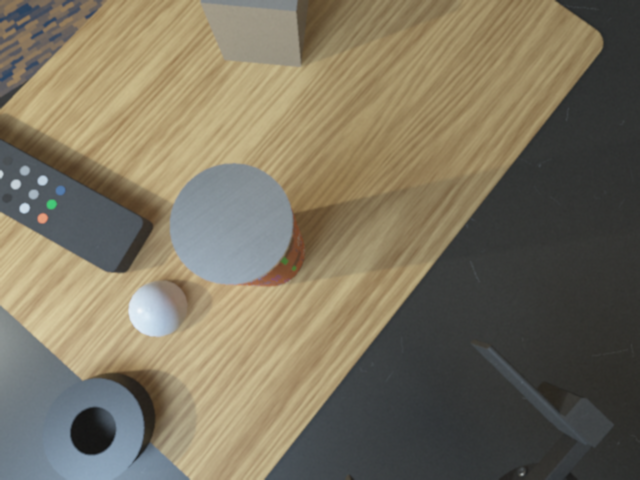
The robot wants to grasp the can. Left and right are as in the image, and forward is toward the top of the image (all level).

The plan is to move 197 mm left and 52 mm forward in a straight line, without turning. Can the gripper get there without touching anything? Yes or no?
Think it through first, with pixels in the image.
Path of the gripper's tip: [415, 413] to [18, 304]
Height above the table: 103 mm to 103 mm
After 114 mm, a finger hits the can at [256, 282].
Answer: No
